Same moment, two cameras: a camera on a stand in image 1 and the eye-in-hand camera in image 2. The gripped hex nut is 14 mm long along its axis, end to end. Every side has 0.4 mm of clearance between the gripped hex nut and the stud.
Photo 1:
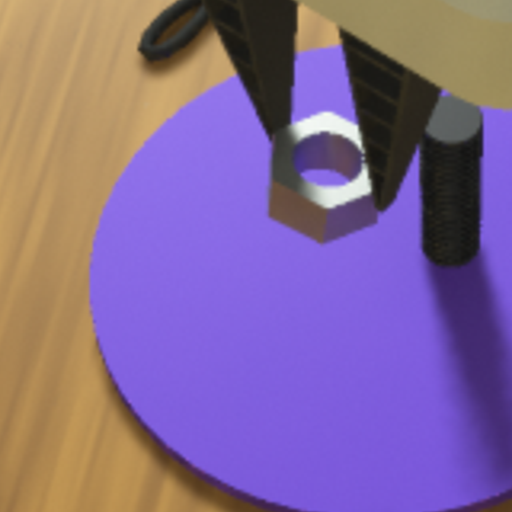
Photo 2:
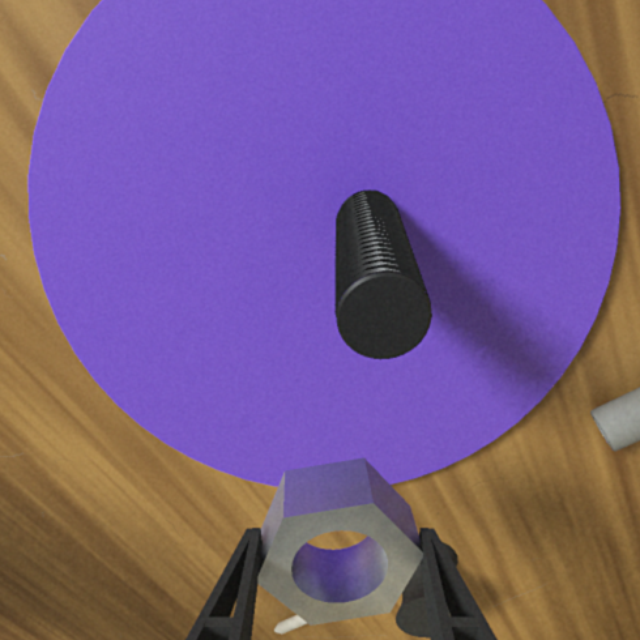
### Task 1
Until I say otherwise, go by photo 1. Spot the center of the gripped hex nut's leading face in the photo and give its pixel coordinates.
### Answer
(322, 196)
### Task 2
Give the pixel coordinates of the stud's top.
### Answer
(451, 118)
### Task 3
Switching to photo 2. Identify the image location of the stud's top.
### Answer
(384, 319)
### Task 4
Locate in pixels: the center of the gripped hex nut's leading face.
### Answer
(335, 516)
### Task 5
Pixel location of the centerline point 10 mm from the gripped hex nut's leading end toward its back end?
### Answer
(338, 553)
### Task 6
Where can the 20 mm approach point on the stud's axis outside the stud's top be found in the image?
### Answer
(395, 387)
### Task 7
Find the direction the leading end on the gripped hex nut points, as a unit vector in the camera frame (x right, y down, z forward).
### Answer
[-0.07, -0.46, 0.89]
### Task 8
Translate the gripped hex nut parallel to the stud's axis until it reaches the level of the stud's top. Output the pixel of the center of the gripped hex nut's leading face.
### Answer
(335, 498)
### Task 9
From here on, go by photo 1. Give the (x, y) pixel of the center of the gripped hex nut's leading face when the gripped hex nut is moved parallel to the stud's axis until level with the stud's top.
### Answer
(322, 209)
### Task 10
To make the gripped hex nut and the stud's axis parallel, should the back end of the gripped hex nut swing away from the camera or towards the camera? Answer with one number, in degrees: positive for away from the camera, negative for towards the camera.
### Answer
-4
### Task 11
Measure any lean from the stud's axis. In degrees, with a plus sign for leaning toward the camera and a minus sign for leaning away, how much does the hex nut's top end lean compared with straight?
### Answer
-4°
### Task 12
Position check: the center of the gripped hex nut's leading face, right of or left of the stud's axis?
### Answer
left
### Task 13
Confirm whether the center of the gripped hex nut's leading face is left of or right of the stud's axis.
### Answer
left
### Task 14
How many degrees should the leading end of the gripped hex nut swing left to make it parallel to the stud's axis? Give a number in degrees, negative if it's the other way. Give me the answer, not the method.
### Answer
-8
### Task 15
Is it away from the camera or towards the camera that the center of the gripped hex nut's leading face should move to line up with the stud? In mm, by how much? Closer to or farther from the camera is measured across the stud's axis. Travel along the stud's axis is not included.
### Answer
away, 26 mm
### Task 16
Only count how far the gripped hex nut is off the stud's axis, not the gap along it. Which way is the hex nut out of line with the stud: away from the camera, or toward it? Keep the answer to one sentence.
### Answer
It is out of line toward the camera.
